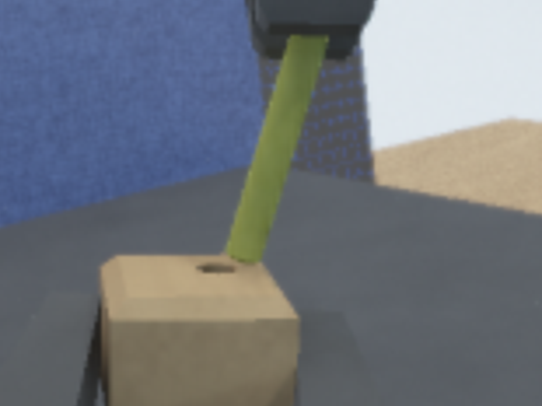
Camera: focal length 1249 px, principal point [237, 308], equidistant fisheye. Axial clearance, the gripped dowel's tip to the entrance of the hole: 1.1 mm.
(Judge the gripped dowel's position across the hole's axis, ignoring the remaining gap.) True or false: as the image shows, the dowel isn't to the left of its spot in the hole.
True

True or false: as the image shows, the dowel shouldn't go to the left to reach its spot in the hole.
False

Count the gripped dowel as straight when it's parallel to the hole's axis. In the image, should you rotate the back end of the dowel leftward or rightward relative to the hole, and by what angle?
Leftward, 14°

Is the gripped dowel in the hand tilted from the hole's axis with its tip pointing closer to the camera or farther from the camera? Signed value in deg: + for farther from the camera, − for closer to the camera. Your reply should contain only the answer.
-2

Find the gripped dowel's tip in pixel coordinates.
[241, 260]

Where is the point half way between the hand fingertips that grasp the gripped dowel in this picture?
[310, 42]

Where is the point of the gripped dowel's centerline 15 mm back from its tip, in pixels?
[279, 136]

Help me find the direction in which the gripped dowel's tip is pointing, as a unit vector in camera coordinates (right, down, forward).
[-0.28, 0.93, 0.24]

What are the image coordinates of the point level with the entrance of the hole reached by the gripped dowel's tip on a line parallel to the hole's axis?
[241, 269]

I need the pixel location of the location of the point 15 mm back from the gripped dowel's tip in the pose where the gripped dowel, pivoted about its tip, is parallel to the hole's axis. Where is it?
[246, 131]

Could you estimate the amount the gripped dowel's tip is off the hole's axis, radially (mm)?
2.8
